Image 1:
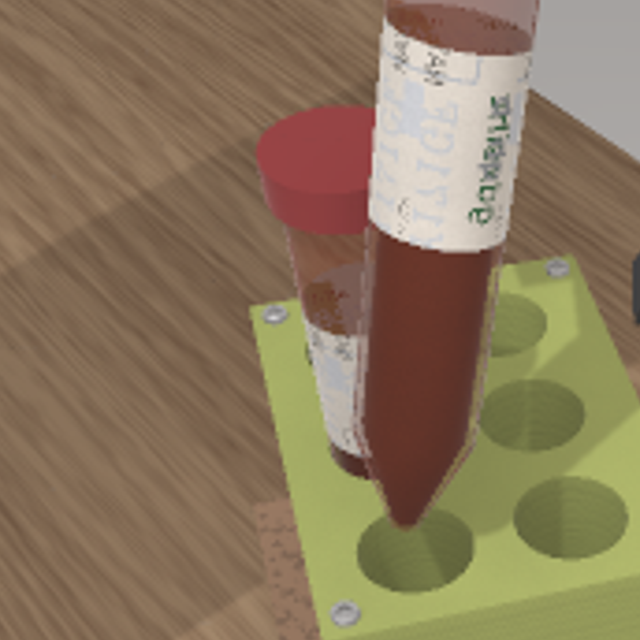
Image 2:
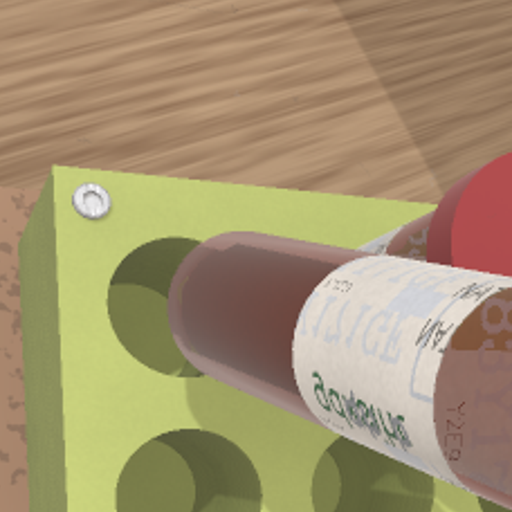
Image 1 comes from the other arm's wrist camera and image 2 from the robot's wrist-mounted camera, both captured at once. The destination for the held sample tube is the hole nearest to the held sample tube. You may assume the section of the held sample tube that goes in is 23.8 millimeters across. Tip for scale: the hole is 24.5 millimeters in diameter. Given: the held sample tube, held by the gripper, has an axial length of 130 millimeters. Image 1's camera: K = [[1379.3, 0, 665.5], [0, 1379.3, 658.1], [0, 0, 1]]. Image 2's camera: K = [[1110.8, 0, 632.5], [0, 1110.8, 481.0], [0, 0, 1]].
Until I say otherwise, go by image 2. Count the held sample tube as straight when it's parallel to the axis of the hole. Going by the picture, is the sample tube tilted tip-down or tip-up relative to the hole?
tip-up
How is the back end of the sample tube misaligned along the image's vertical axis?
Tilted down
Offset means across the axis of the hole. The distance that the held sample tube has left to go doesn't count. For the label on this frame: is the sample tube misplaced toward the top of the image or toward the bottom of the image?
Top
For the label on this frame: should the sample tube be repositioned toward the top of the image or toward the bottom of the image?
Bottom
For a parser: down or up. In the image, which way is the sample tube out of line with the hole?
up
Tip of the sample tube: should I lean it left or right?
Right.
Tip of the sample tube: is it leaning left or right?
Left.
